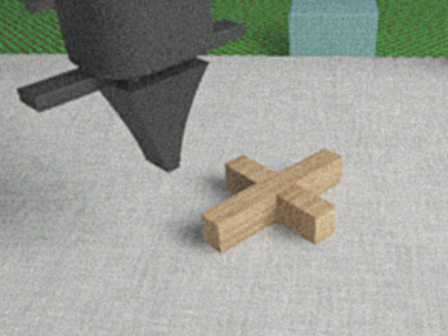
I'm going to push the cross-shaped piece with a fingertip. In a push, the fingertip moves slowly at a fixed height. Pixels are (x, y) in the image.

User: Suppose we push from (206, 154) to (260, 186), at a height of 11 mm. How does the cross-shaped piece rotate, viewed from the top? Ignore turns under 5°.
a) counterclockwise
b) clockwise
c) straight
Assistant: c
